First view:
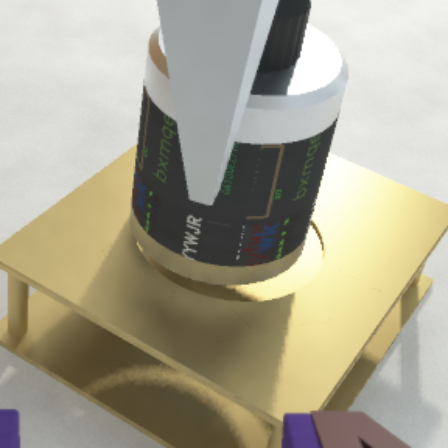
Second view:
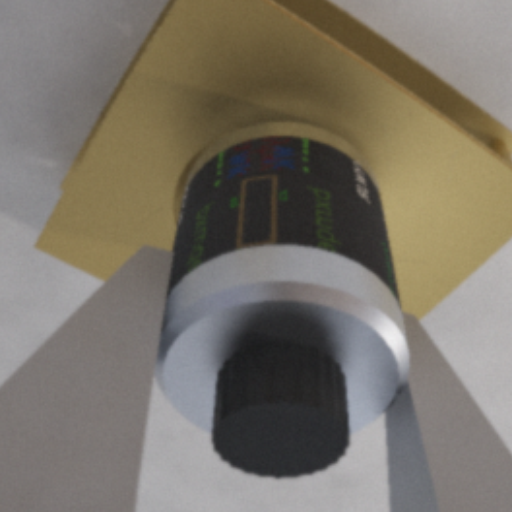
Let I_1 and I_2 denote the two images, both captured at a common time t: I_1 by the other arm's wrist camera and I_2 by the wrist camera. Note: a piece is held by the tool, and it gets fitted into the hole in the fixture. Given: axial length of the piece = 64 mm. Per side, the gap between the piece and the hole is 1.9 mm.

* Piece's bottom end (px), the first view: [216, 230]
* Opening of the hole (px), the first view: [229, 234]
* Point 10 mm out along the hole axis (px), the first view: [235, 203]
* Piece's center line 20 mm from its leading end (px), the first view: [228, 166]
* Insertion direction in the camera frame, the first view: [-0.10, 0.79, 0.61]
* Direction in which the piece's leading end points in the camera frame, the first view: [-0.10, 0.79, 0.61]
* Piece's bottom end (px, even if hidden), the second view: [281, 202]
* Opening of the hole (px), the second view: [277, 213]
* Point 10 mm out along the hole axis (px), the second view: [277, 241]
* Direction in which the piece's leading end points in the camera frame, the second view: [0.00, -0.65, 0.76]
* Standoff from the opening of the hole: 0 mm
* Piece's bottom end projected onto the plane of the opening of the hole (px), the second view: [281, 202]
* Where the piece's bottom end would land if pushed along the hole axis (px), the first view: [216, 231]

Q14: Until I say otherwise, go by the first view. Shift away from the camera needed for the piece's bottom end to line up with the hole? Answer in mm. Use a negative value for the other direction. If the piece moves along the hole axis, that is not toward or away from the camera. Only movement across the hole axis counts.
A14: 0

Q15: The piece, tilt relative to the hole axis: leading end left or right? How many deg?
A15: 0°
